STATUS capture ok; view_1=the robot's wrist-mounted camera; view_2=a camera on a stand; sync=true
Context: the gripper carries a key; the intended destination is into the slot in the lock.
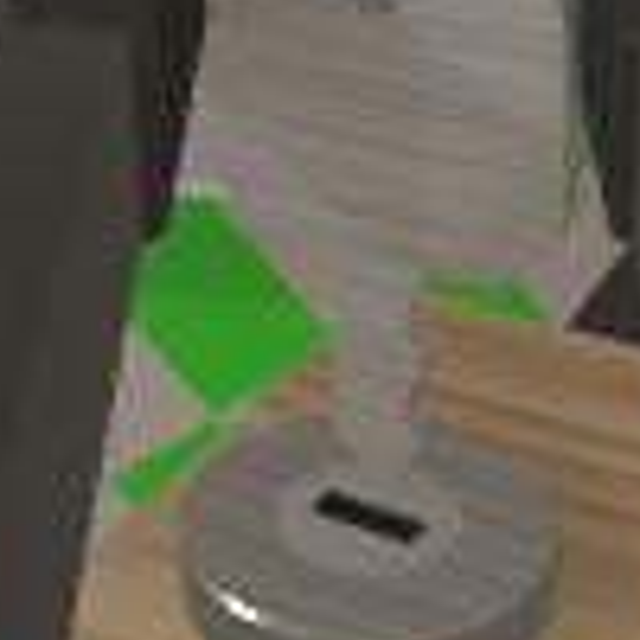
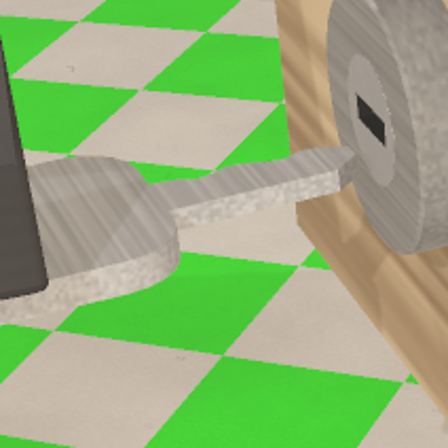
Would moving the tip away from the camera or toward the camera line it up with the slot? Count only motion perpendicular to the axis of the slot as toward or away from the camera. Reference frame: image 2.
Toward
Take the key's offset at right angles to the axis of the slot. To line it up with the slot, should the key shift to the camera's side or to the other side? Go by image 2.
the camera's side
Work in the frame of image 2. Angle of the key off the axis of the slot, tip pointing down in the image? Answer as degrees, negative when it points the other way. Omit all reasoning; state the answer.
-0.9
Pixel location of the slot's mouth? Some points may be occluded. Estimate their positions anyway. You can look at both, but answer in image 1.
(369, 517)
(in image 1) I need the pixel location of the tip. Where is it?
(390, 466)
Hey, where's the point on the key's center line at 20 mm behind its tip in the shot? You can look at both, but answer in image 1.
(387, 263)
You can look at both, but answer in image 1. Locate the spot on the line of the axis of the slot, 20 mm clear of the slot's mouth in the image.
(368, 319)
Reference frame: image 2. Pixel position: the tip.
(352, 160)
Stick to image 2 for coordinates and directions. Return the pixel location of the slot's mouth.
(371, 120)
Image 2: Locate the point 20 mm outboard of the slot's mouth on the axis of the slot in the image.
(186, 160)
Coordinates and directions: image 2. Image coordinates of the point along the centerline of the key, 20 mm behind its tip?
(169, 204)
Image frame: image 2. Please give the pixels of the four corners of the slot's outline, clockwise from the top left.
(356, 91), (384, 122), (386, 148), (358, 118)
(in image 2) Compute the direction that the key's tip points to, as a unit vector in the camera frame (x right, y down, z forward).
[0.95, -0.21, 0.23]
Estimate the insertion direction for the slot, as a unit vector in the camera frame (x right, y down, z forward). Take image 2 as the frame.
[0.96, -0.20, 0.21]
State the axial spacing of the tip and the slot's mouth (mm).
2.4
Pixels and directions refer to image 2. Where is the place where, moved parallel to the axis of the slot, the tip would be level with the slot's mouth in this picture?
(375, 155)
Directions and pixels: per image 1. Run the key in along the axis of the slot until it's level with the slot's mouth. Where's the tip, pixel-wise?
(390, 489)
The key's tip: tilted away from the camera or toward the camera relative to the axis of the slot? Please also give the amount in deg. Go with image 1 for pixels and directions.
1.0° toward
